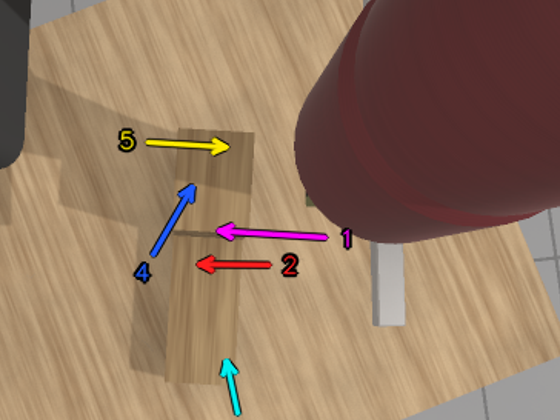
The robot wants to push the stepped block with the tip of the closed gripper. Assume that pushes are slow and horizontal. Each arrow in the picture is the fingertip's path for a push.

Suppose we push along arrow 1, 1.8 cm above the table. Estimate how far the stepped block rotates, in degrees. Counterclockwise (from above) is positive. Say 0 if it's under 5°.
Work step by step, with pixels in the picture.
The push goes from (325, 237) to (219, 231).
In the picture, it goes mostly left.
The center of mass is at (208, 230).
The push's line passes through the center of mass.
Pushing left, through the center of mass, slides it with almost no turn.
Answer: 0
